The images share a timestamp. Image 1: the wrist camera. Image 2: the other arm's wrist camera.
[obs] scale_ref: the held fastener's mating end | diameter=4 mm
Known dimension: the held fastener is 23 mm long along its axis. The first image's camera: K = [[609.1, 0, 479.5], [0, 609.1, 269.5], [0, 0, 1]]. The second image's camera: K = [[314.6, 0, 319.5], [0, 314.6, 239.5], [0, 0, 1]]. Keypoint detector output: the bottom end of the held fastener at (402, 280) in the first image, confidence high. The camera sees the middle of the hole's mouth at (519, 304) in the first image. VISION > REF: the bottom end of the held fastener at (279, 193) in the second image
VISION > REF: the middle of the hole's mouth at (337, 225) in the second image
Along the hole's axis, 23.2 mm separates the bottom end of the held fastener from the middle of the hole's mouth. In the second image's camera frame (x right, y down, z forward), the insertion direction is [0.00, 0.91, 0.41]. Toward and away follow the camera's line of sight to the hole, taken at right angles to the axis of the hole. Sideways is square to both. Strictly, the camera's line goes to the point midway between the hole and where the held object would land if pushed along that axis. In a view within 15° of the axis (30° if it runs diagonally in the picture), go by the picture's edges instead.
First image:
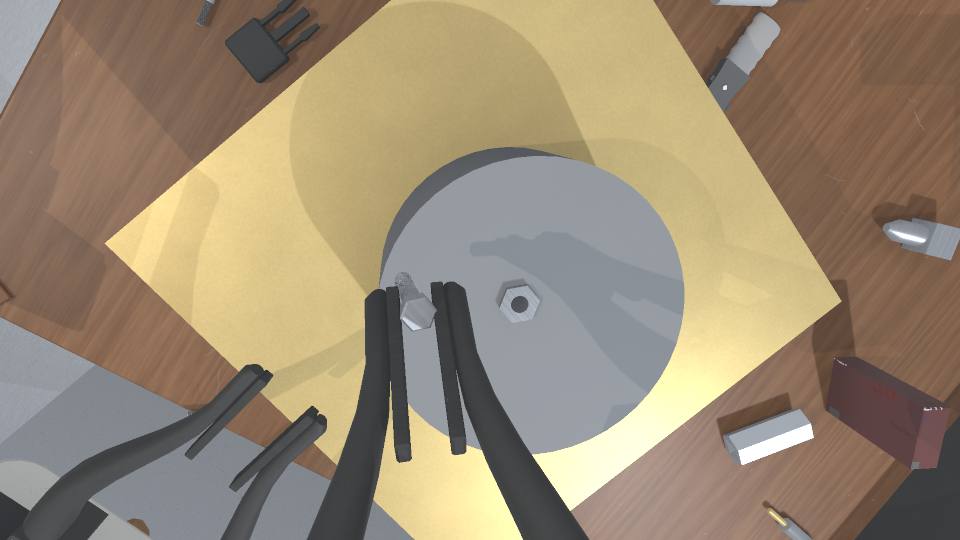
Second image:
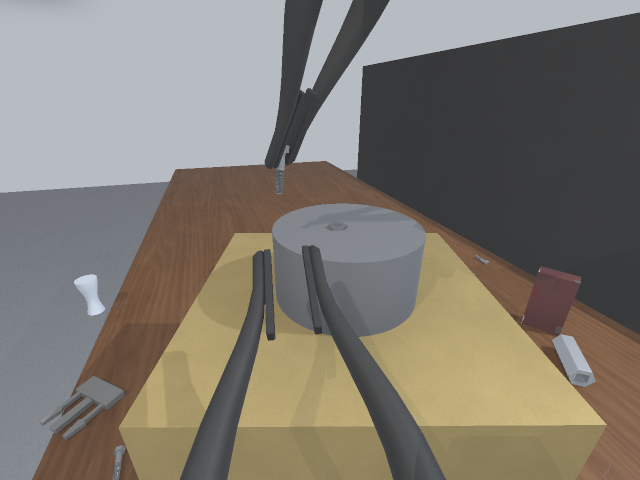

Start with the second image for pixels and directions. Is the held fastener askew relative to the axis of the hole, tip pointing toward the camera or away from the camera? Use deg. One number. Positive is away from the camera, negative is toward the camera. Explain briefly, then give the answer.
If it were straight, the held fastener would be seen about 74° from end-on
It's seen about 78° from end-on
Its back end leans 78 - 74 = 4° away from the camera, so its tip points toward the camera
Answer: -4
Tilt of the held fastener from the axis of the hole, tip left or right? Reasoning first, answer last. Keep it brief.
Tip at (279, 193)
10 mm back along its center line: (280, 172)
If it were straight, that would be at (278, 172)
The difference has a component of 2.1 px right
At about 2.07 px/mm, that's 2.1 / 2.07 = 1.0 mm
Its back end leans asin(1.0 / 10) = 6° that way, so its tip points left
Answer: Left
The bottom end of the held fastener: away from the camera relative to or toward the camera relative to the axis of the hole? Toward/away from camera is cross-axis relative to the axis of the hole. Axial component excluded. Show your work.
The second image: tip at (279, 193), hole at (337, 225)
The first image: tip at (402, 280), hole at (519, 304)
Let g be the gap along the axis, d the offset away from the second image's camera, and s the offset to the right in the second image
s ≈ -31.0 mm
In the second image it looks 15.0 mm out along the axis: 0.93 g + 0.37 d + 0.03 s = 15.0
In the first image it looks -19.0 mm across the axis (right is positive): 0.99 d + 0.13 s = -19.0
Solving: g = 23.1 mm, d = -15.1 mm
Answer: Toward
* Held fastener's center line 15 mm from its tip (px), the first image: (412, 301)
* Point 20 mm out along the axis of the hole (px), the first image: (535, 329)
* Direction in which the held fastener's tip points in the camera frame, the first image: [-0.25, -0.27, 0.93]
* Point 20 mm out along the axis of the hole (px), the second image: (338, 190)
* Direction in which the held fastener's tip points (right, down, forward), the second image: [-0.10, 0.93, 0.34]
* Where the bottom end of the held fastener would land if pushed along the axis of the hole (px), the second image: (281, 235)
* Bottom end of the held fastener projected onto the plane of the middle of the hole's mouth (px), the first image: (402, 256)
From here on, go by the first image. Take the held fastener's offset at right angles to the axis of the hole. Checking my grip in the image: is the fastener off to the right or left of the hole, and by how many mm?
Left, 24.5 mm
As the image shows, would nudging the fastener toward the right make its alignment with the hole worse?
No
